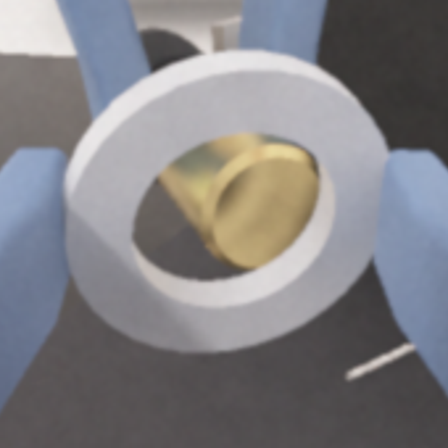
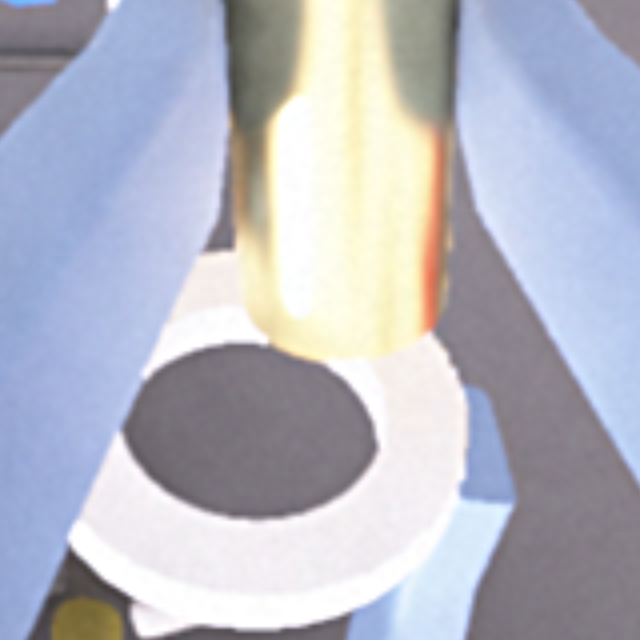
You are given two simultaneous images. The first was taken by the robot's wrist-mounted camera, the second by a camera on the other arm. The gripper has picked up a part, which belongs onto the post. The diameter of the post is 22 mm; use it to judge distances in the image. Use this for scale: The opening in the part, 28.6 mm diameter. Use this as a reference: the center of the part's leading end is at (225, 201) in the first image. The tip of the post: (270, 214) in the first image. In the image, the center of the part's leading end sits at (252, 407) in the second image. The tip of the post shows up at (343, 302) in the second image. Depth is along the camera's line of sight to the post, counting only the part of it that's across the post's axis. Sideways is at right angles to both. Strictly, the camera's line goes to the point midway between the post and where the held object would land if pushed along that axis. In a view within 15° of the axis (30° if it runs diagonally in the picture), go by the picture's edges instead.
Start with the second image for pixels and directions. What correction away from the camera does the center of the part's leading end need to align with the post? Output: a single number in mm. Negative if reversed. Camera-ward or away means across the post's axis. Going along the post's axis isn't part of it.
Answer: 7.5
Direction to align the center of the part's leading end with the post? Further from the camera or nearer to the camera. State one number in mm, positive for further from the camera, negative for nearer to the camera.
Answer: 7.5
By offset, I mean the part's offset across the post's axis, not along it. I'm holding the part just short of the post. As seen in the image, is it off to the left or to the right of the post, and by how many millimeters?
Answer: To the left, 10.1 mm
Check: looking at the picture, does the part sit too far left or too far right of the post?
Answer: Too far left
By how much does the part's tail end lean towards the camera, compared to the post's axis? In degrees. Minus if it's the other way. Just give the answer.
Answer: -9
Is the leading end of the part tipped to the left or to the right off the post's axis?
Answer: right
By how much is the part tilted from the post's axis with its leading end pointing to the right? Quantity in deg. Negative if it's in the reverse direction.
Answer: 5
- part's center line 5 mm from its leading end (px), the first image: (234, 221)
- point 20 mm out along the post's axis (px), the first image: (326, 272)
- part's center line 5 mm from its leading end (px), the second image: (250, 434)
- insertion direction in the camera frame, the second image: [0.02, -0.90, -0.44]
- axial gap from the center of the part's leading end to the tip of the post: 8.0 mm
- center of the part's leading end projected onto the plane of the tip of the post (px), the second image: (247, 352)
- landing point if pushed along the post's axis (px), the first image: (206, 181)
